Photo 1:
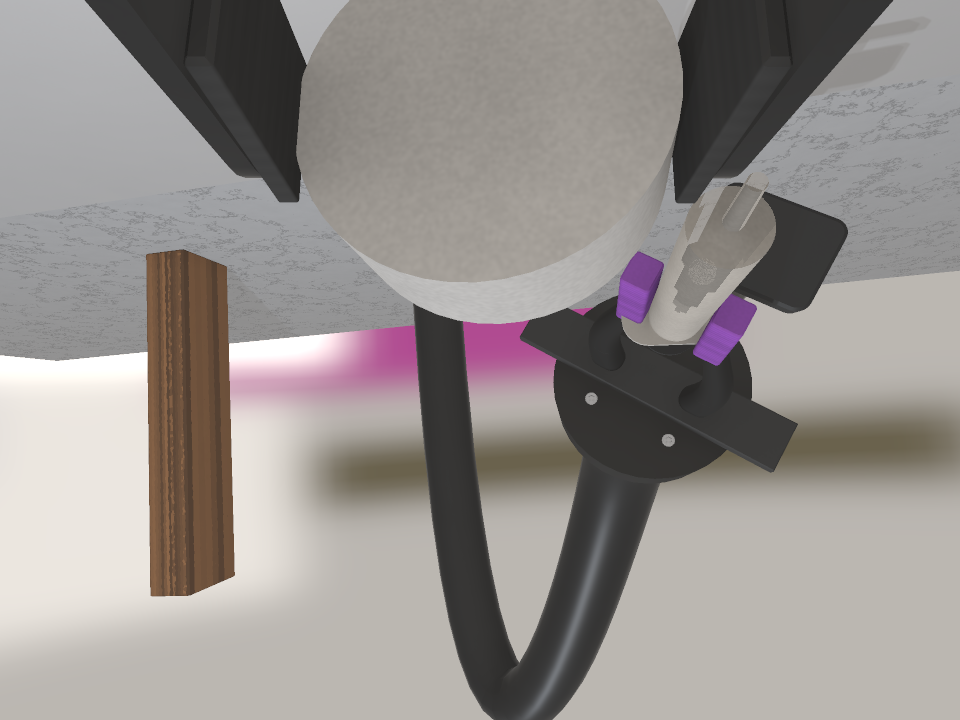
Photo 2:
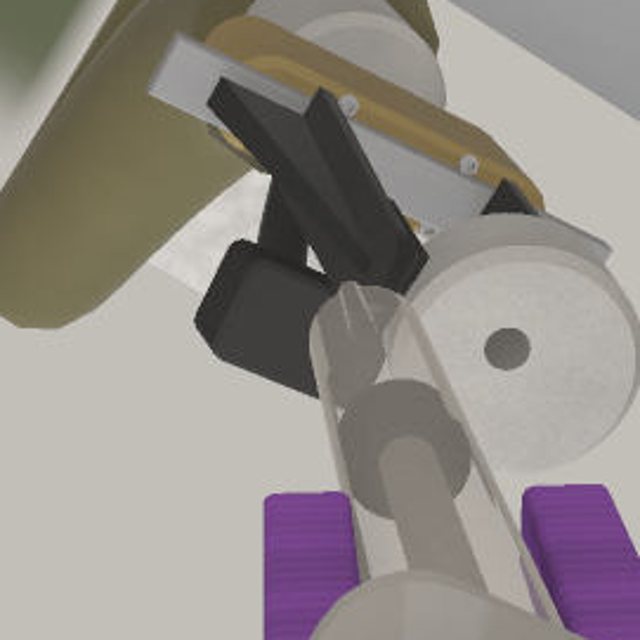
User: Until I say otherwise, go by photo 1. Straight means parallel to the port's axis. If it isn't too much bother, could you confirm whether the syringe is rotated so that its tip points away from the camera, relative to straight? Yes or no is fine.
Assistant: No
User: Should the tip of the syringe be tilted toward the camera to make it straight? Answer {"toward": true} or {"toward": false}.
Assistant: {"toward": false}
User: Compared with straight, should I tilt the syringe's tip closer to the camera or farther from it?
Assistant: Farther from the camera.
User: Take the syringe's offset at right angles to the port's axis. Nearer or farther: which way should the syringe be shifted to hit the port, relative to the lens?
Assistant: Nearer
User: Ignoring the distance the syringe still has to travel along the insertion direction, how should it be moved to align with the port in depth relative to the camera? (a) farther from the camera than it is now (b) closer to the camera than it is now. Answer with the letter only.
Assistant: b
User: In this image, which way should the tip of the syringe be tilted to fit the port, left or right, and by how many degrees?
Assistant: Left, 2 degrees
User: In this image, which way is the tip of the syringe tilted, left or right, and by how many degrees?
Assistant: Right, 2 degrees
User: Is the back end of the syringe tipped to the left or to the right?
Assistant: left
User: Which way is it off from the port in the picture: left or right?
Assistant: Right
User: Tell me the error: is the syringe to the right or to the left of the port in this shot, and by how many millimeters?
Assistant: To the right, 31.2 millimeters
